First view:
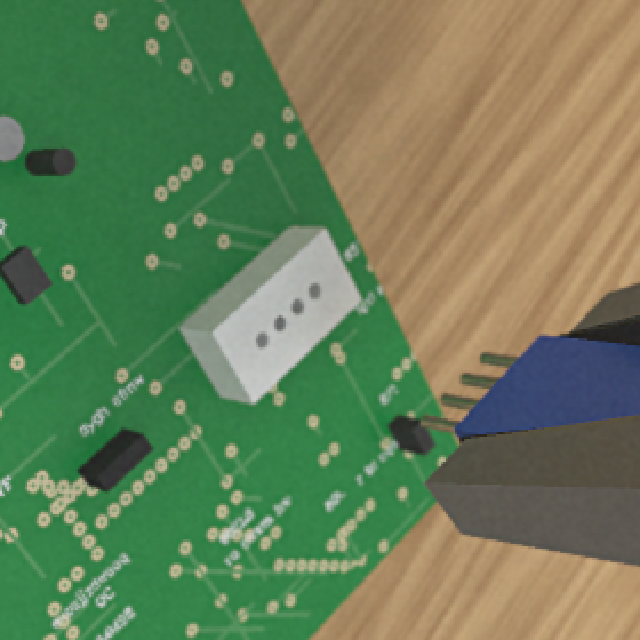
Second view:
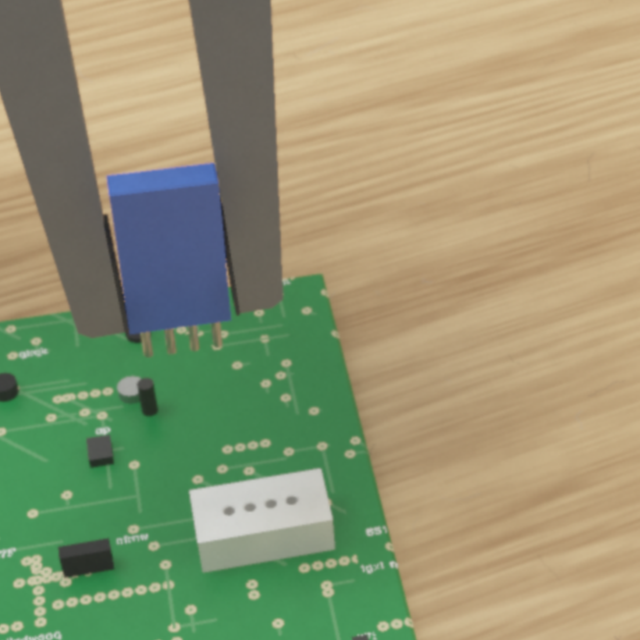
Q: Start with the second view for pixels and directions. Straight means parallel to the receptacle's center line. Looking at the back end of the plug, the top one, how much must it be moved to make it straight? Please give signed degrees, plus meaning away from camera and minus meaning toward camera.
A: +1.7°
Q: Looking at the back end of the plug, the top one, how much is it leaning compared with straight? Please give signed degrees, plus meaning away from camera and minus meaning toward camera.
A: -1.7°
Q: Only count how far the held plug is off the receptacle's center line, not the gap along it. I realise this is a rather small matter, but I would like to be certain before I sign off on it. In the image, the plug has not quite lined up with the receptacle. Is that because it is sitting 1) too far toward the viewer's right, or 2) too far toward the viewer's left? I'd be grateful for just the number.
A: 2
